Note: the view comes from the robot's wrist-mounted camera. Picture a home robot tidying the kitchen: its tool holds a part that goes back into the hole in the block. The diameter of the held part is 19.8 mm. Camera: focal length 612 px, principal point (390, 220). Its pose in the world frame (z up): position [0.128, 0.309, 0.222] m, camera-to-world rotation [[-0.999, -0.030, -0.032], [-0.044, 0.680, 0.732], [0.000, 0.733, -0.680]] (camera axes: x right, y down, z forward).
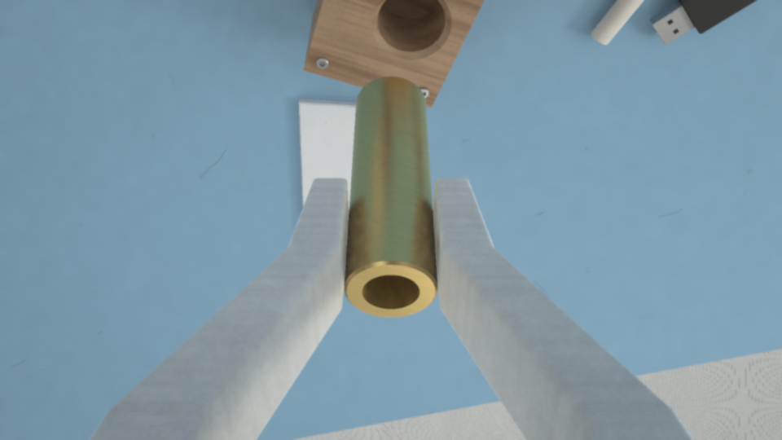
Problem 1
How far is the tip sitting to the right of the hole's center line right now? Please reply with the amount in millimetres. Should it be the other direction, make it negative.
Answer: -7

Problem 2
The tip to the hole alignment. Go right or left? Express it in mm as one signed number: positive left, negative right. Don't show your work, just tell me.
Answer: -7

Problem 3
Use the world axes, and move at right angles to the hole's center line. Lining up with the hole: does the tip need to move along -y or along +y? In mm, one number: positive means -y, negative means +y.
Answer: 1

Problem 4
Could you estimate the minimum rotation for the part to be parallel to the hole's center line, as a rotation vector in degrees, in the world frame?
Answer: [0, 0, 0]

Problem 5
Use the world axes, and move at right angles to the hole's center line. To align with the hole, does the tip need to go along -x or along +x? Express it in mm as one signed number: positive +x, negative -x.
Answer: -7
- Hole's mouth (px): (411, 24)
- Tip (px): (390, 106)
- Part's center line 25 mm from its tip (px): (390, 165)
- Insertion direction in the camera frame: [0.00, -0.73, 0.68]
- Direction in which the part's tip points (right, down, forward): [0.00, -0.73, 0.68]
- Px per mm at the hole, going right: 3.0
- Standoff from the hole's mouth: 44 mm
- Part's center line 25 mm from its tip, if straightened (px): (390, 165)
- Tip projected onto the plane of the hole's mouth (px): (390, 25)
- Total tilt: 0°
